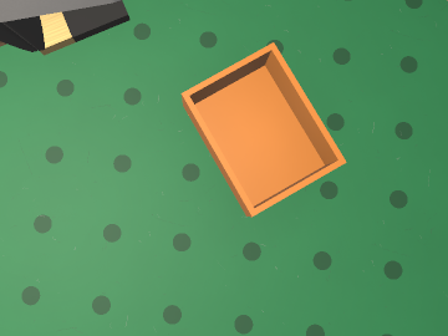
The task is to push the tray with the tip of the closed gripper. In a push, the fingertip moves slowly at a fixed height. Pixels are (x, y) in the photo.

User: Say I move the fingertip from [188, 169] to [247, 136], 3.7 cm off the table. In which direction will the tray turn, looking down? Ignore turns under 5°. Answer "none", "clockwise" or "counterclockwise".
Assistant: none
